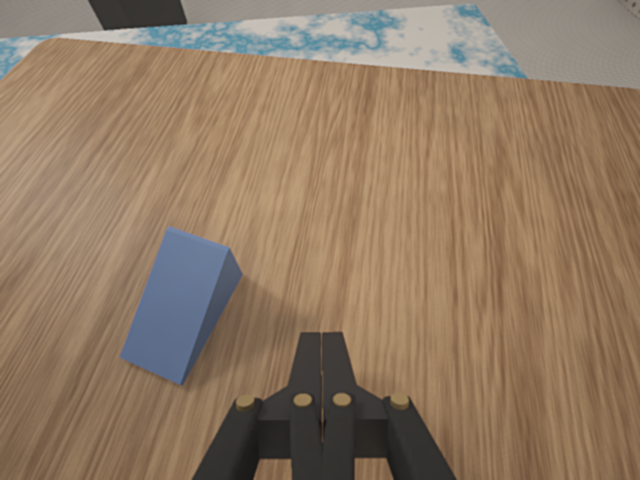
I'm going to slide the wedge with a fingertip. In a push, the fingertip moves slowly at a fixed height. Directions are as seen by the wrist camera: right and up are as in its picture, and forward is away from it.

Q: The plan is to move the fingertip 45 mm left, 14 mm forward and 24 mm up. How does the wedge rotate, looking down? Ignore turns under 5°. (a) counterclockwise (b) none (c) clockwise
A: a
